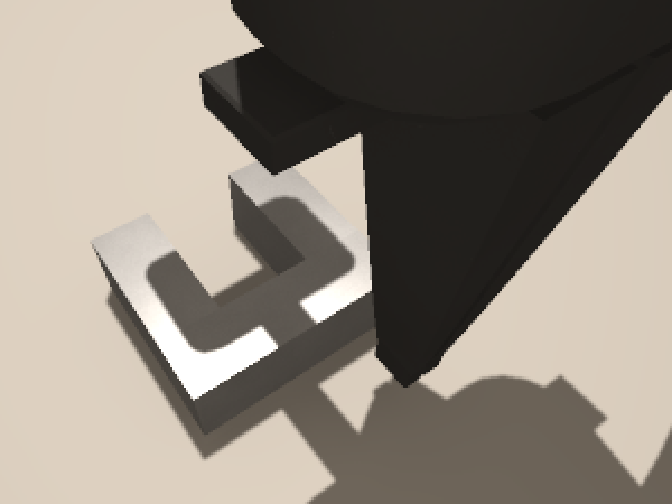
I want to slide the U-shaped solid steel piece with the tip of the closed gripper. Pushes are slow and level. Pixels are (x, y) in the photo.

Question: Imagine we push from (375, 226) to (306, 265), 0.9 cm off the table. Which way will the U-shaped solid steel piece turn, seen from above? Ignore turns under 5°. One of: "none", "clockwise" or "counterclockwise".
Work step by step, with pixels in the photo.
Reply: In the photo, it goes mostly left.
The center of mass is at (251, 289). Projected to the push's height, it's at (252, 299).
The push's line passes through the center of mass.
Pushing left, through the center of mass, slides it with almost no turn.
Answer: none
